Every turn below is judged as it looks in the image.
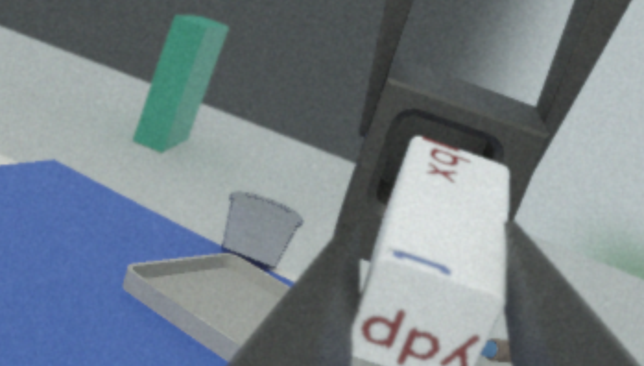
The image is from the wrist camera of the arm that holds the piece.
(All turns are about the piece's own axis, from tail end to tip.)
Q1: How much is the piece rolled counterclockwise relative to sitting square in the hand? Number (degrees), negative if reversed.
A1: -19.1

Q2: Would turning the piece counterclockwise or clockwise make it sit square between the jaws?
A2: Counterclockwise
